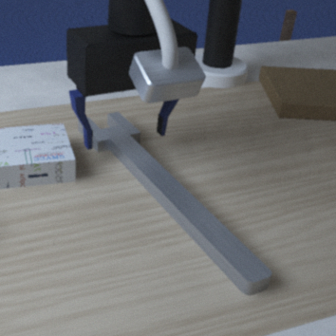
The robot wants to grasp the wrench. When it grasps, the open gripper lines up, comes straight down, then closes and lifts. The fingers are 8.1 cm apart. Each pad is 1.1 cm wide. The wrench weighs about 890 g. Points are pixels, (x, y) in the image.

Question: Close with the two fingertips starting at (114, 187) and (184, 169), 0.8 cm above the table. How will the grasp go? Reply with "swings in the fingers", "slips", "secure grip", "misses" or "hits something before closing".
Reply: secure grip
